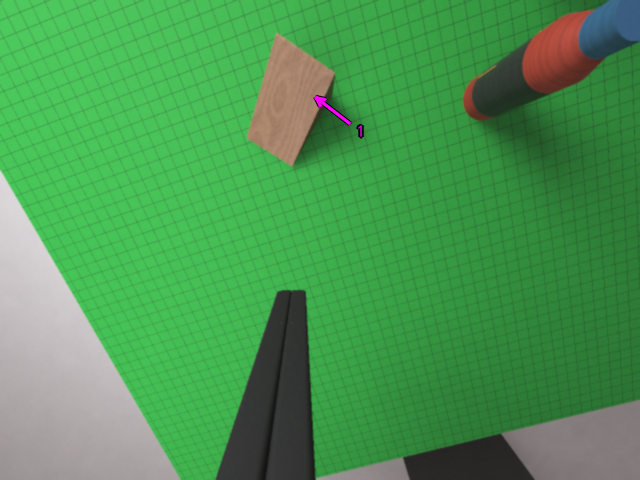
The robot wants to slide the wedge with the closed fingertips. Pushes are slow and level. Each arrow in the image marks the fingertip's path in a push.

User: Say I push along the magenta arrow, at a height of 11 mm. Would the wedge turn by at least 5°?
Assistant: Yes
